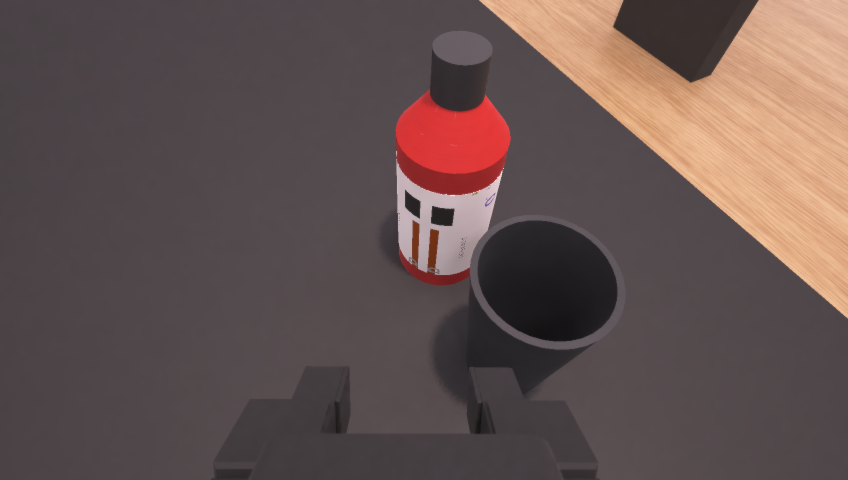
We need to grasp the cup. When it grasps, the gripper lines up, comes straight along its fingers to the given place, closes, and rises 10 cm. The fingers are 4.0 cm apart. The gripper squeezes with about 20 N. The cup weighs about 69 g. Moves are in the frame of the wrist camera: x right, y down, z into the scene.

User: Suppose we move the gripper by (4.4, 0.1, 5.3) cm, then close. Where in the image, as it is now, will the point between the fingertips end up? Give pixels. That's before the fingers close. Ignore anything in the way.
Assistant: (509, 354)

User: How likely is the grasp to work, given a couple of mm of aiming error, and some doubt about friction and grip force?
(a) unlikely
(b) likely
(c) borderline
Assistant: a

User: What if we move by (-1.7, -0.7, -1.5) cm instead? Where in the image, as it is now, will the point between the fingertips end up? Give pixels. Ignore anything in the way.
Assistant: (353, 385)

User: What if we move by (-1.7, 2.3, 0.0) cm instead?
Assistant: (358, 458)
